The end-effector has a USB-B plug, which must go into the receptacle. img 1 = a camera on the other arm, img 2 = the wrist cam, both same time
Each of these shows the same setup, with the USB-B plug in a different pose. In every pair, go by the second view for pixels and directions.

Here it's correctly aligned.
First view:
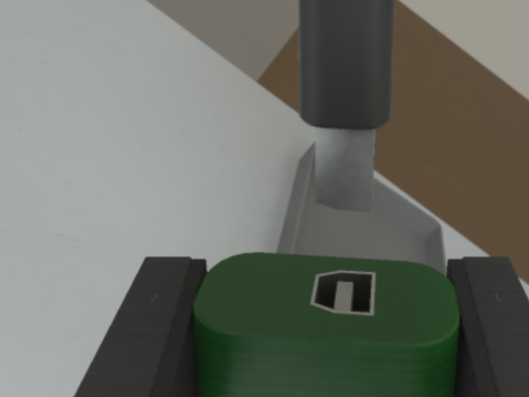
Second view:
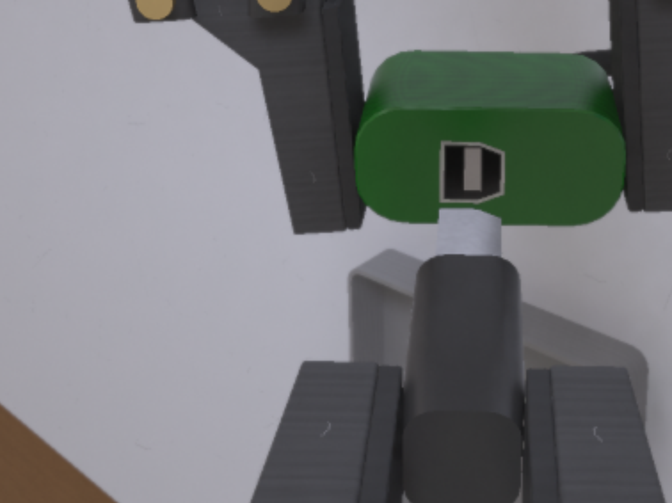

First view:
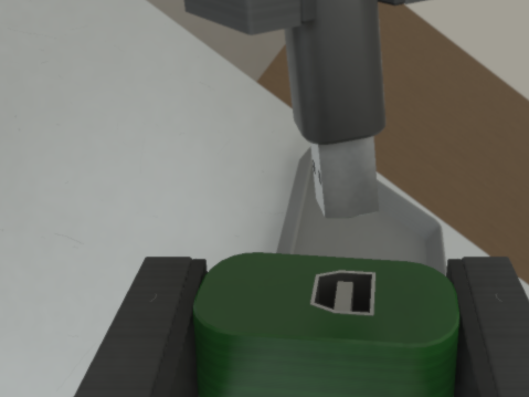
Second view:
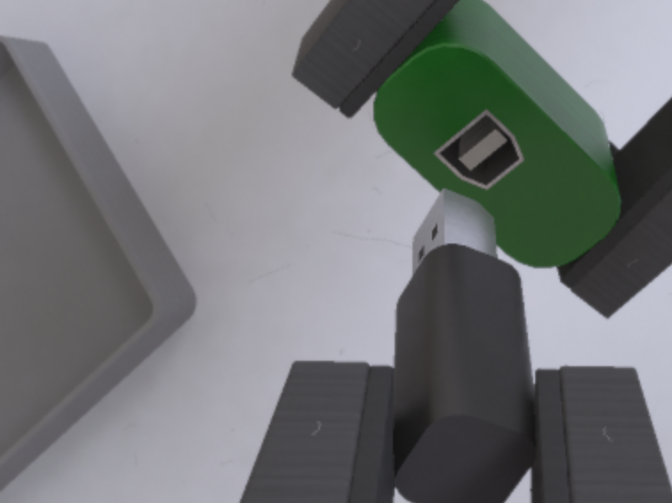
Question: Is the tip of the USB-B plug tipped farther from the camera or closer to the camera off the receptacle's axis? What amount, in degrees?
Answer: Closer, 4°
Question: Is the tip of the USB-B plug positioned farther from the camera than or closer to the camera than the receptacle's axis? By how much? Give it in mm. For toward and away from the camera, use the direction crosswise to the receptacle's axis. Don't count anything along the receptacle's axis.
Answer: Farther, 3.3 mm
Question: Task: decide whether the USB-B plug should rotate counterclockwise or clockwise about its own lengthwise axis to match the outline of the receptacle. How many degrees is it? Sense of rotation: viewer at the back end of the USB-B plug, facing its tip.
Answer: Clockwise, 19°
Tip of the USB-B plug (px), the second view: (455, 222)

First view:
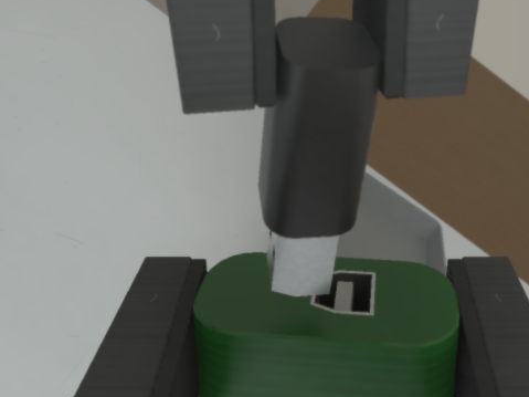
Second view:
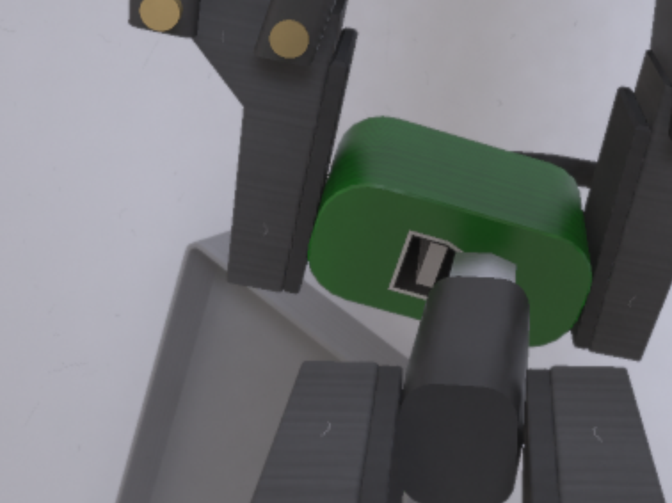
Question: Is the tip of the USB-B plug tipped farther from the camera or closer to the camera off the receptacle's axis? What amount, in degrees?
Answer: Farther, 13°
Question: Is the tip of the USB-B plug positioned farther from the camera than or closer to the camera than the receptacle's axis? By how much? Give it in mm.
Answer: Closer, 1.8 mm
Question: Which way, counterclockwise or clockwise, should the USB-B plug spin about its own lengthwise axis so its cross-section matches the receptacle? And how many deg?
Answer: Clockwise, 17°
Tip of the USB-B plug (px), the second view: (485, 284)
